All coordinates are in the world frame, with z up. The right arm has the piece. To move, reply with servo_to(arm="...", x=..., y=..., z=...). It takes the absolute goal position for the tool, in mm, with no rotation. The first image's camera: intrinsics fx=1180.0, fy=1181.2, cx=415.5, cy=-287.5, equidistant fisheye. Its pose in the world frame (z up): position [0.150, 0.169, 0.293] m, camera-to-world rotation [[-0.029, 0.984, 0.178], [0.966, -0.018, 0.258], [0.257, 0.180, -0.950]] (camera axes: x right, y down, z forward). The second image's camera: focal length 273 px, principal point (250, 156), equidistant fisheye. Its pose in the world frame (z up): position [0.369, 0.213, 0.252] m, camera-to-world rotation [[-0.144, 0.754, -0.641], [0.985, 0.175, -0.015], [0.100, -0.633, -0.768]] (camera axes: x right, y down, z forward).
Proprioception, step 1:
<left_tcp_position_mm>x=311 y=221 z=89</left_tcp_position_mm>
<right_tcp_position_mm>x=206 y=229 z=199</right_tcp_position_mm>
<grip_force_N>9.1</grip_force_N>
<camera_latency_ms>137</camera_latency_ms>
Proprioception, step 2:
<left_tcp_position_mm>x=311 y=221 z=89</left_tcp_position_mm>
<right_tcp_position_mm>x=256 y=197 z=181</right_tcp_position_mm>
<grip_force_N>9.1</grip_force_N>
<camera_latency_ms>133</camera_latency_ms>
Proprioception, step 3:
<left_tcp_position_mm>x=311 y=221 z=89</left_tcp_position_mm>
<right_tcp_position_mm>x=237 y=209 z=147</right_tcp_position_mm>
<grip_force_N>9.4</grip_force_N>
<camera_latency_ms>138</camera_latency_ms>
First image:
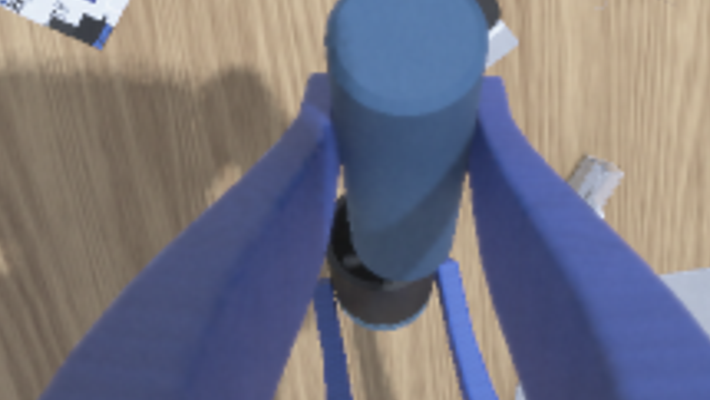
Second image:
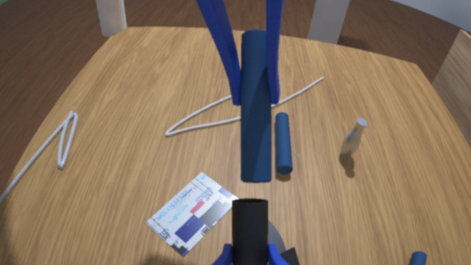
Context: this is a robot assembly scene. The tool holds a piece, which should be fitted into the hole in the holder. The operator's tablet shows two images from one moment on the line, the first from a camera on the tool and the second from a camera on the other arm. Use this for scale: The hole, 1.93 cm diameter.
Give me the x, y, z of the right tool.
x=237 y=209 z=147
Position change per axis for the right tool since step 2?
x=-19 y=12 z=-34
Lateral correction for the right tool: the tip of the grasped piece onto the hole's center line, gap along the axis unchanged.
servo_to(arm="right", x=235, y=205, z=144)
